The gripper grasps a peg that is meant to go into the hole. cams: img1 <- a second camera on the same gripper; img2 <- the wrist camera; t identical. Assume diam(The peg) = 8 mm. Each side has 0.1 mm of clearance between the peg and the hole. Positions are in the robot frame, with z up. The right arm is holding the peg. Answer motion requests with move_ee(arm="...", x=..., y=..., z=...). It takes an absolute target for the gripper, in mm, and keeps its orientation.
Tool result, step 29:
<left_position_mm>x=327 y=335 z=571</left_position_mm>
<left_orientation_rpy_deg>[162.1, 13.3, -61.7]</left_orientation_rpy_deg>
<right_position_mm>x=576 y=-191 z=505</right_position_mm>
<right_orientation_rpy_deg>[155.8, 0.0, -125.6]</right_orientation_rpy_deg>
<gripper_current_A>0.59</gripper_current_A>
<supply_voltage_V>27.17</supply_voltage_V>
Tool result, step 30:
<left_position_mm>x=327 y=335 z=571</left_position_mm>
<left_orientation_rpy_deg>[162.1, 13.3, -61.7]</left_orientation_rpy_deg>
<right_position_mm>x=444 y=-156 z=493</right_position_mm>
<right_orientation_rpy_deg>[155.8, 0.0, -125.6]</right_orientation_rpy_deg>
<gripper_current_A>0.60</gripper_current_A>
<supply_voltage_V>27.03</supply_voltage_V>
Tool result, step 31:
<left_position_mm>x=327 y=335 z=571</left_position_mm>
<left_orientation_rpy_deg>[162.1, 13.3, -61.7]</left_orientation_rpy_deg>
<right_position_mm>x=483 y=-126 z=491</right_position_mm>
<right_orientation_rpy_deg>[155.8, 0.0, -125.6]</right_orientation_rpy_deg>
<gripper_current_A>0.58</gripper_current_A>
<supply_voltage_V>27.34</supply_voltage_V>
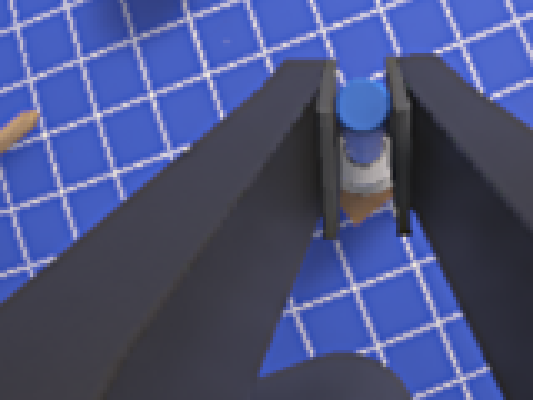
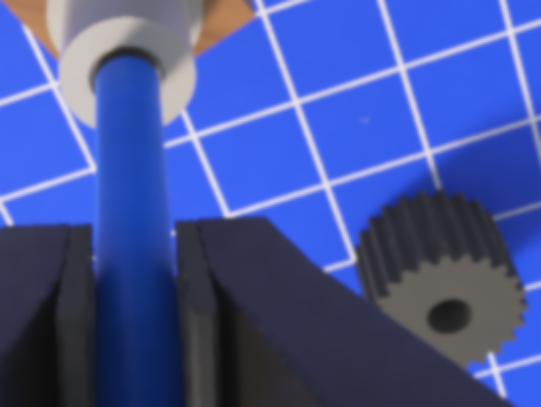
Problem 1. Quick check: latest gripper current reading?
0.58 A
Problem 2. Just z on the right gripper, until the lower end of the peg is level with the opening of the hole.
move_ee(arm="right", x=483, y=-126, z=490)
